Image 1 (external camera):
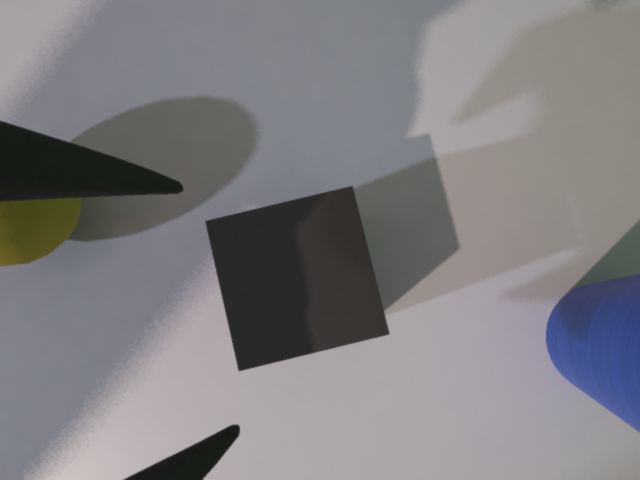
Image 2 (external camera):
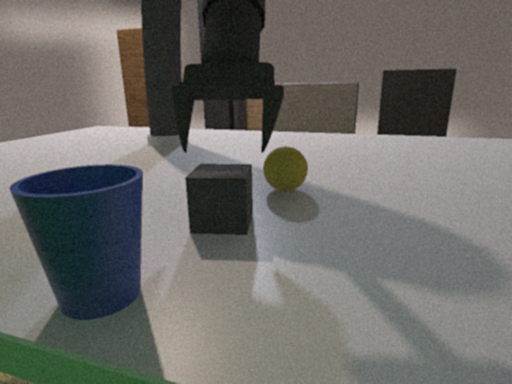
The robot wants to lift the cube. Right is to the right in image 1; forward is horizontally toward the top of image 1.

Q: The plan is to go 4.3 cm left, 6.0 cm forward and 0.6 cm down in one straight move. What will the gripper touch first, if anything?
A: Nothing
